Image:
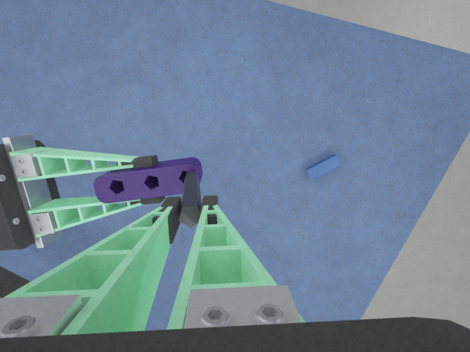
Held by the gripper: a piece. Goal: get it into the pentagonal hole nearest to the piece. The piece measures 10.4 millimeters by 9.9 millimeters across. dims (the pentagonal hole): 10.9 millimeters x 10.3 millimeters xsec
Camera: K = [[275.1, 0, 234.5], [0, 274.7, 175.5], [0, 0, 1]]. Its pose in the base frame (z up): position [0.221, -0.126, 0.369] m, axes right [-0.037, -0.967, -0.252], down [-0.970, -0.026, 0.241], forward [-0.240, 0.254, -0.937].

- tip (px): [191, 177]
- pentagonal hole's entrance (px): [186, 177]
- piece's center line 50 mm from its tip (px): [191, 197]
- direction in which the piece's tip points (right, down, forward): [-0.14, -0.21, 0.97]
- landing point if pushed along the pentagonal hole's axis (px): [192, 177]
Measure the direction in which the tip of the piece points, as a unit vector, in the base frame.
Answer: [-0.03, 0.39, -0.92]
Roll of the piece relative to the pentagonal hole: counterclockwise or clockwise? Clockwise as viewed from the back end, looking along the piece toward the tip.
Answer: counterclockwise
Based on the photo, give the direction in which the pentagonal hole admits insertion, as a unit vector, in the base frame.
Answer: [-0.02, 0.30, -0.95]
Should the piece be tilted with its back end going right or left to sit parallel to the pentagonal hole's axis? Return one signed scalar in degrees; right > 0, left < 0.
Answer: -6
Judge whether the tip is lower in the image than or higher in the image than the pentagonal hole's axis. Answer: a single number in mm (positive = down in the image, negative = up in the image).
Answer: -0.3
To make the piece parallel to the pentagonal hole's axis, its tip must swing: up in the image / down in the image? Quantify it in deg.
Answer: up, 1°
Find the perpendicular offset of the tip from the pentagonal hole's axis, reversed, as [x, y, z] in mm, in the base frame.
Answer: [-0.2, 3.9, 1.2]
